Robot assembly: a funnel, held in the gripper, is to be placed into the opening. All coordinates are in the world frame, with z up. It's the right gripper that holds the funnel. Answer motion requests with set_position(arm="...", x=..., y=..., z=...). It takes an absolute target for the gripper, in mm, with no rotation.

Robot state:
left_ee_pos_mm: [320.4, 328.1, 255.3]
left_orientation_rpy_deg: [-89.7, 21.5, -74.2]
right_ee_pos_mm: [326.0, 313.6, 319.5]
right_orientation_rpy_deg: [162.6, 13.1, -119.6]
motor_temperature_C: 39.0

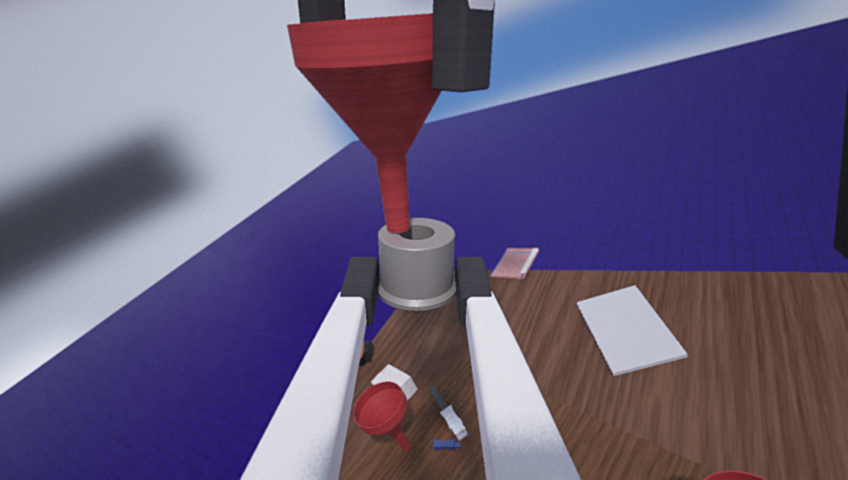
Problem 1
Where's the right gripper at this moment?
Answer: [326.0, 313.6, 319.5]

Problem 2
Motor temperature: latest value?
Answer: 39.0 C
